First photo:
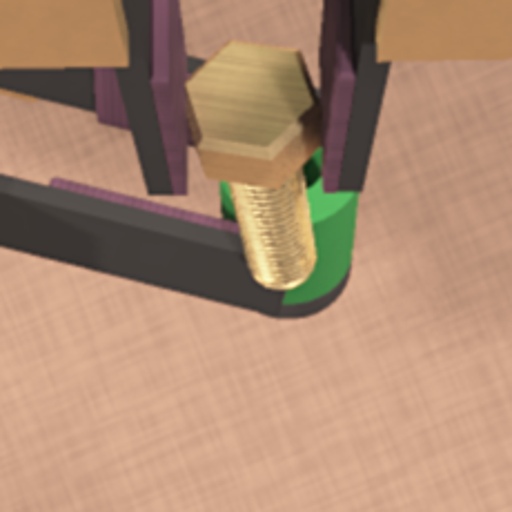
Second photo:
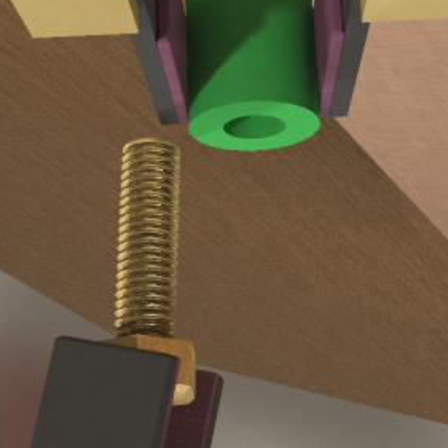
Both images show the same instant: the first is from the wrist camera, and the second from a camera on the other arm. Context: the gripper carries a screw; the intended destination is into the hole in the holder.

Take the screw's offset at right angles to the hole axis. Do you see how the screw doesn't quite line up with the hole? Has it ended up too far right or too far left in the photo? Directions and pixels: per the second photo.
It's ended up too far left.
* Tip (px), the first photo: x=282, y=260
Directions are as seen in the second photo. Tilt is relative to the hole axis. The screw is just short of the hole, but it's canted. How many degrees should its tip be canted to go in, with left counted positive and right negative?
+3°
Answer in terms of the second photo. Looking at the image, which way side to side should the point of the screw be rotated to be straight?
Left
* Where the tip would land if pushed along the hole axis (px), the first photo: x=282, y=266
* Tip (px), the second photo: x=151, y=149
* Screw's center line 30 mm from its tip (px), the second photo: x=145, y=319
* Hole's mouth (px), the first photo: x=289, y=163
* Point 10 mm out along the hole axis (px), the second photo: x=256, y=184
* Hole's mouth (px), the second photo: x=254, y=127
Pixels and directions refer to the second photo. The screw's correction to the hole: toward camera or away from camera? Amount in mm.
Toward camera, 3.9 mm.
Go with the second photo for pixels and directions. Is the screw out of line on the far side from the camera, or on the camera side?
On the far side from the camera, 3.9 mm.
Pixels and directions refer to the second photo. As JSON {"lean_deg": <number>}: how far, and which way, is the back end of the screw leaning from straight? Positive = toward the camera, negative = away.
{"lean_deg": 5}
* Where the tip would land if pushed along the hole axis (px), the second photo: x=151, y=138
